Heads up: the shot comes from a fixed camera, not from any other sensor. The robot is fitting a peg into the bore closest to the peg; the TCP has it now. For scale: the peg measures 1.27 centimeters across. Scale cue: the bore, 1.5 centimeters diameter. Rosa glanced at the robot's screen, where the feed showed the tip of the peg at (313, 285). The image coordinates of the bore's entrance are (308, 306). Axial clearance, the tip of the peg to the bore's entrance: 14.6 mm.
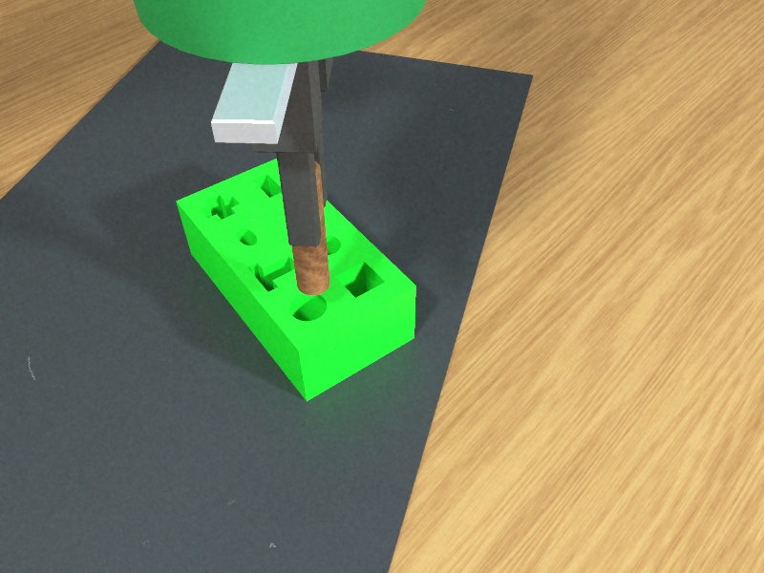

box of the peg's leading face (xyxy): [300, 275, 327, 295]
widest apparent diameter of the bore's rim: 38 px
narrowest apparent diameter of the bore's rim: 28 px
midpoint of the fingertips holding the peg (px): (309, 223)
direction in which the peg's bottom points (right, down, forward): [0.01, 0.68, 0.73]
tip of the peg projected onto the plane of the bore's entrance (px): (316, 310)

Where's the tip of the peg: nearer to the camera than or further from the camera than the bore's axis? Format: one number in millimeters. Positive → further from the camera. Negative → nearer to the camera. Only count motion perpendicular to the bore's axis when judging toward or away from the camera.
-2.5

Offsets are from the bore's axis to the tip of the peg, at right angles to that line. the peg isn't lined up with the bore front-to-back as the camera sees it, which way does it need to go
back, away from the camera

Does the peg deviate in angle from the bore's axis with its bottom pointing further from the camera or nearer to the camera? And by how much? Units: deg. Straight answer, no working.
0°
